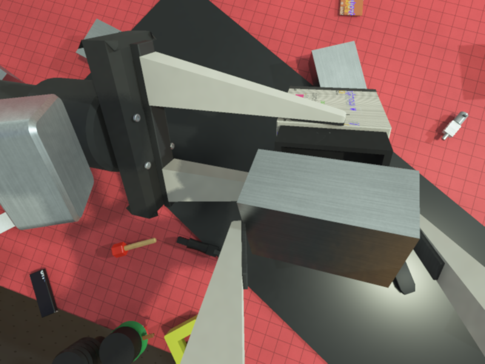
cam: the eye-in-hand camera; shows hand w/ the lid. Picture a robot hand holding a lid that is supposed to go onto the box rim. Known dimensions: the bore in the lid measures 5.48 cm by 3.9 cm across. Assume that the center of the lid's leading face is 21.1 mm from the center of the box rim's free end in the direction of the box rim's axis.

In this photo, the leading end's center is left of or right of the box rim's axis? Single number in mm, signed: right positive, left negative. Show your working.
Leading end at (328,191), box rim at (326,180)
Gap along the axis ≈ 21.1 mm
Pushed straight on, it lands at (328,167)
Its miss has a component of 2.0 px right
Scale that way ≈ 2.08 px/mm
Offset = 2.0 / 2.08 = 1.0 mm
=> +1.0
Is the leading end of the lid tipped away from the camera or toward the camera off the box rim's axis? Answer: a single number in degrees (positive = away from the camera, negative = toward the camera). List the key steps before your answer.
If it were straight, the lid would be seen about 34° from end-on
It's seen about 54° from end-on
Its back end leans 54 - 34 = 20° away from the camera, so its leading end points toward the camera
=> -20
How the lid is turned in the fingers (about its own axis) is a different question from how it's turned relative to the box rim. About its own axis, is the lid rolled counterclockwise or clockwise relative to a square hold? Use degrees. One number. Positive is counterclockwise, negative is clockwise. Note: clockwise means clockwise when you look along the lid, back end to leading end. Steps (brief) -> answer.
Across its leading end, its midline runs from (263,180) to (403,204)
Square in the fingers, that would run from (263,176) to (400,208)
So it's rolled about 6° counterclockwise
=> +6
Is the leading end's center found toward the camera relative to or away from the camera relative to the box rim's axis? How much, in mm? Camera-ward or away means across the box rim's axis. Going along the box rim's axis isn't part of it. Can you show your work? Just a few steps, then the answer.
Leading end at (328,191), box rim at (326,180)
Gap along the axis ≈ 21.1 mm
Pushed straight on, it lands at (328,167)
Its miss has a component of 12.5 px toward the camera
Scale that way ≈ 1.72 px/mm
Offset = 12.5 / 1.72 = 7.3 mm
=> Toward, 7.3 mm
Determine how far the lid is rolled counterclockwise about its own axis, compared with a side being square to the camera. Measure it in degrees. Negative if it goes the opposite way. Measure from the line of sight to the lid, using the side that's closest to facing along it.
+3
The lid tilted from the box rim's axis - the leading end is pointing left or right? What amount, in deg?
Right, 8°
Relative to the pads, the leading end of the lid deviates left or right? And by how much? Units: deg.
Right, 20°
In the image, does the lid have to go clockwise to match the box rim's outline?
Yes.
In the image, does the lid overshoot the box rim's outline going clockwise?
No.
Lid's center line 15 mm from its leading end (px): (322,220)
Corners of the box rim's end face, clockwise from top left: (274,141), (393,150), (375,216), (272,204)
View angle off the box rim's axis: 32°
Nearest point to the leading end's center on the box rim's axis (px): (326,205)
